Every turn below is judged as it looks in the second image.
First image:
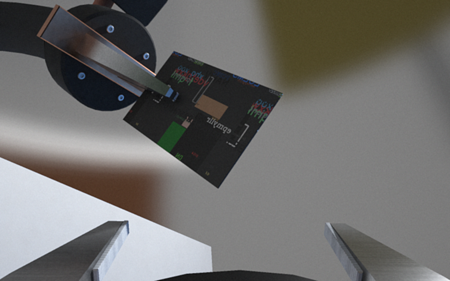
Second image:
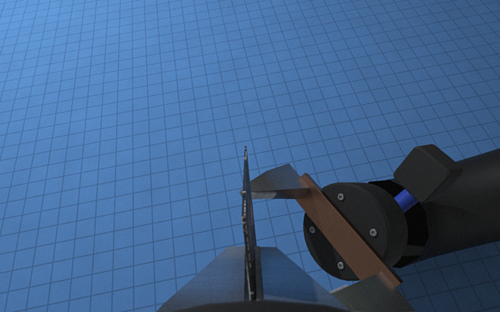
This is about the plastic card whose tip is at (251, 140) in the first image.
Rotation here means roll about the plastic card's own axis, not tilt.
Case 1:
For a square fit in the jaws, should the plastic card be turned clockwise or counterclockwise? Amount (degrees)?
clockwise, 7°
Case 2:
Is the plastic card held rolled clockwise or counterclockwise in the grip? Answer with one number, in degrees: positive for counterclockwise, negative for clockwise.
7
